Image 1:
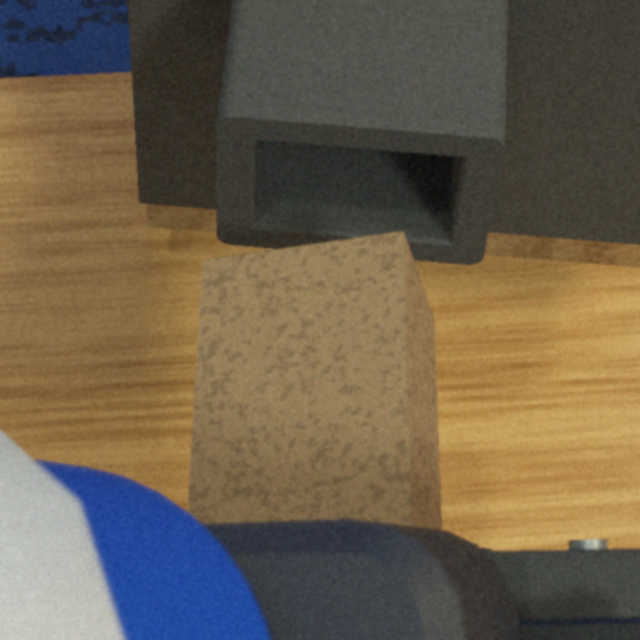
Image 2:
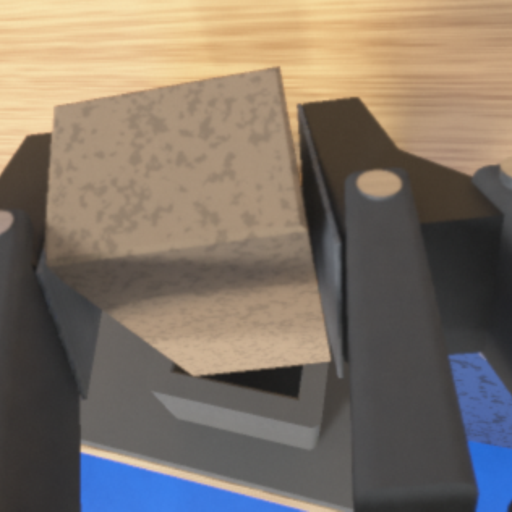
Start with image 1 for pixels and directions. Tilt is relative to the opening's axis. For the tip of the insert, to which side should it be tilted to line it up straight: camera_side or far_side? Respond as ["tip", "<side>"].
["tip", "camera_side"]
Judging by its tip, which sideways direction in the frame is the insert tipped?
Left
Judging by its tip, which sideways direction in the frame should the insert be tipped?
Right
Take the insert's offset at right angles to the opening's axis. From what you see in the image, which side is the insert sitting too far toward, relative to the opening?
The left
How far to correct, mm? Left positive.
-4 mm
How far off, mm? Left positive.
4 mm
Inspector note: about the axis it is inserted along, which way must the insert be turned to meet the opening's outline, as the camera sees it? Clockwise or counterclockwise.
clockwise
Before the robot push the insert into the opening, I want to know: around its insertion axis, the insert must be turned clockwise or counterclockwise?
Clockwise
